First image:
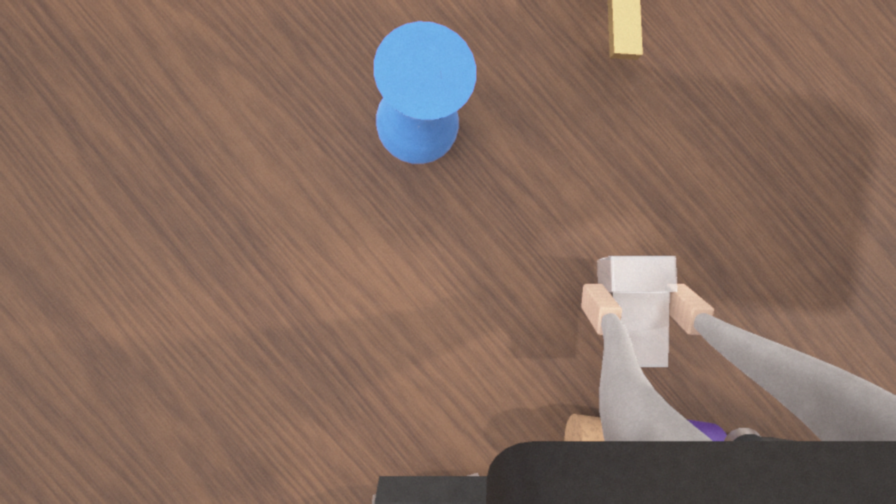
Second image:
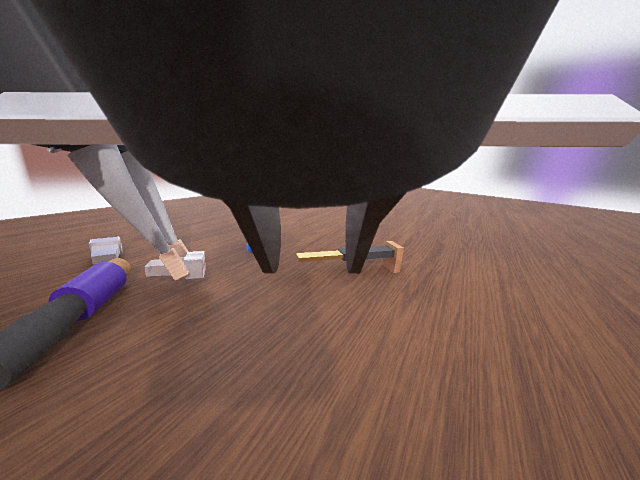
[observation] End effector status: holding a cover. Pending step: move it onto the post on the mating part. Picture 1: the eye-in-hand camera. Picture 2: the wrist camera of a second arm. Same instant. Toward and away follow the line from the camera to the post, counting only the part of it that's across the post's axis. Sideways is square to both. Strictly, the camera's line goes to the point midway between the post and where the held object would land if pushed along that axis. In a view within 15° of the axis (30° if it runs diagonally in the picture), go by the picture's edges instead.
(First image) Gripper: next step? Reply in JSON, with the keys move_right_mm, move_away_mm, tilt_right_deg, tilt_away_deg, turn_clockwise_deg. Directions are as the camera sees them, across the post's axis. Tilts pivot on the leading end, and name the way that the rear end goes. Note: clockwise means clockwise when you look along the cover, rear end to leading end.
{"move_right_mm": 0.0, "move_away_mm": 0.1, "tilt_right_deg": 0, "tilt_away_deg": 0, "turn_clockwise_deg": 7}
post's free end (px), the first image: (626, 56)
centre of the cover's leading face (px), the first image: (634, 257)
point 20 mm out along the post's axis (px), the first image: (628, 116)
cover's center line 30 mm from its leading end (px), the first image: (639, 358)
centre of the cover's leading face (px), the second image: (204, 264)
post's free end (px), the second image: (297, 257)
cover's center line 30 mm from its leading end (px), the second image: (152, 267)
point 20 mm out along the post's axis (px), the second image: (270, 259)
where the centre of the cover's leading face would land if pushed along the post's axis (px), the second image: (297, 257)
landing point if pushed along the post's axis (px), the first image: (626, 56)
